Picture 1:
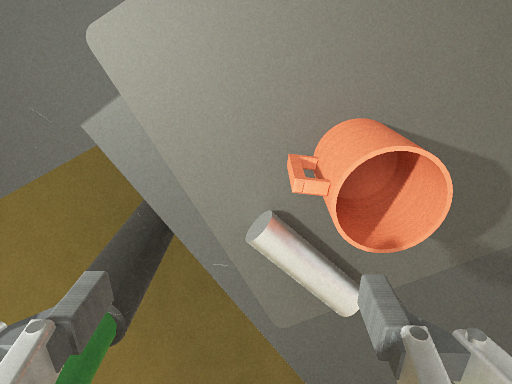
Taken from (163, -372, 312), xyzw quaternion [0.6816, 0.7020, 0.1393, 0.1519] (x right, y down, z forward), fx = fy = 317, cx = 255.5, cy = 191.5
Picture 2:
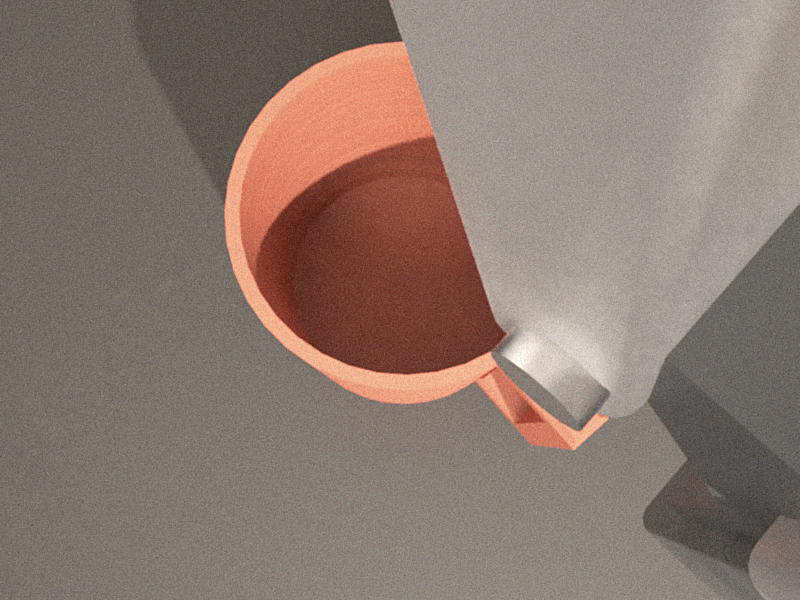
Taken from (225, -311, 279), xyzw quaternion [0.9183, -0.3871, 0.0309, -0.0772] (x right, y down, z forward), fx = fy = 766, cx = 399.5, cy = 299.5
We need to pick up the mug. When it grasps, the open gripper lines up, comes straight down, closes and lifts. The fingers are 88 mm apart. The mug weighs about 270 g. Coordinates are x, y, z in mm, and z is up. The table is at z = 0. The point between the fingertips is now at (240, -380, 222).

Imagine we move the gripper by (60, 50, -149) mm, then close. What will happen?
A finger hits the mug on the way in.

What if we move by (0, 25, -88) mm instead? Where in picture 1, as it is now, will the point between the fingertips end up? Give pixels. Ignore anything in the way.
(287, 190)

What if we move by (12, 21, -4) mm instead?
(290, 307)
